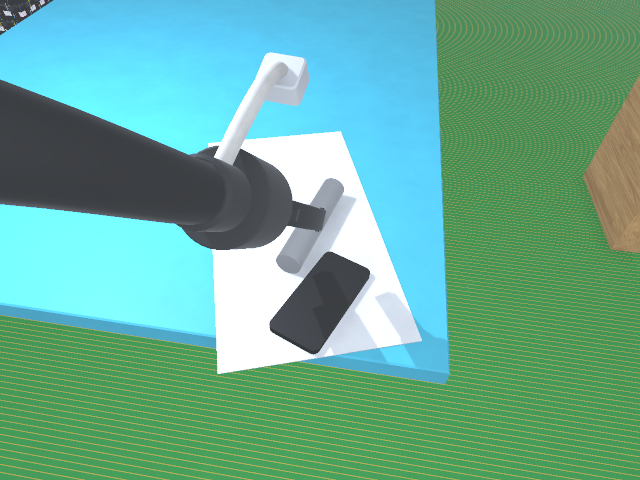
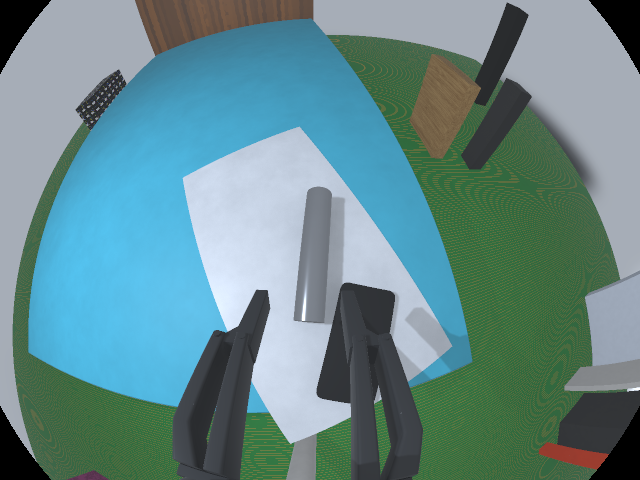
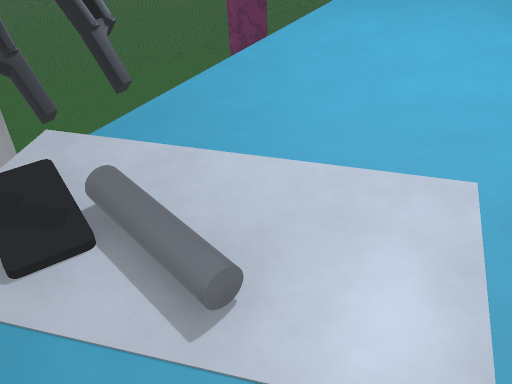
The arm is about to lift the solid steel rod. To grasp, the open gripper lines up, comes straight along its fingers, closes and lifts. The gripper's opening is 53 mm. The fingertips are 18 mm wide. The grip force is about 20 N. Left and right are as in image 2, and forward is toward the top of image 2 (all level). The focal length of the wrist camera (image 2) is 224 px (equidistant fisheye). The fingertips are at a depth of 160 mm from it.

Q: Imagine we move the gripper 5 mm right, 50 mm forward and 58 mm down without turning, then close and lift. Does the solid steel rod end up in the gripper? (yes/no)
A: no

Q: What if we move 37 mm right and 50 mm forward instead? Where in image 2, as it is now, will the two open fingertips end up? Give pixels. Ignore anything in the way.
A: (318, 238) and (382, 238)

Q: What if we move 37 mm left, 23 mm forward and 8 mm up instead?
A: (223, 265) and (290, 267)

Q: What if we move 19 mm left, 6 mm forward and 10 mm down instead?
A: (250, 292) and (315, 294)

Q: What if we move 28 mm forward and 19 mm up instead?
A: (266, 256) and (342, 256)
